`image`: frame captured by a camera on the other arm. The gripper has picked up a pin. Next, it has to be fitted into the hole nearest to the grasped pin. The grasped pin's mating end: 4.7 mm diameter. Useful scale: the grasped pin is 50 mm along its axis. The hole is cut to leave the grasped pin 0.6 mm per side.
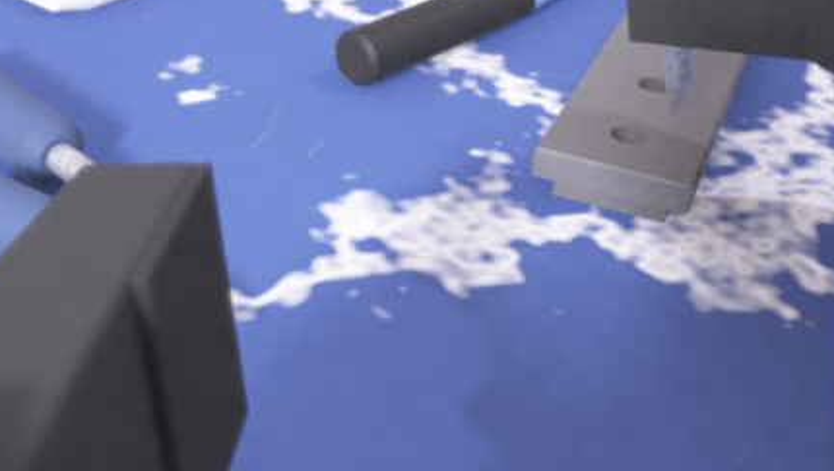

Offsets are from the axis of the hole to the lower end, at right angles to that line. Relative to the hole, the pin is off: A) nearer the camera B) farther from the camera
A

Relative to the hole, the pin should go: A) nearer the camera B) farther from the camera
B

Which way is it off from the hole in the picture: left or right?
Right

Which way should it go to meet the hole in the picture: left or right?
Left

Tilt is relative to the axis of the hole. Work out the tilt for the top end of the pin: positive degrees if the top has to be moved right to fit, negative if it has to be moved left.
+5°

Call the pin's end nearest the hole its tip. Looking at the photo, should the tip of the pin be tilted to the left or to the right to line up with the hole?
To the left.
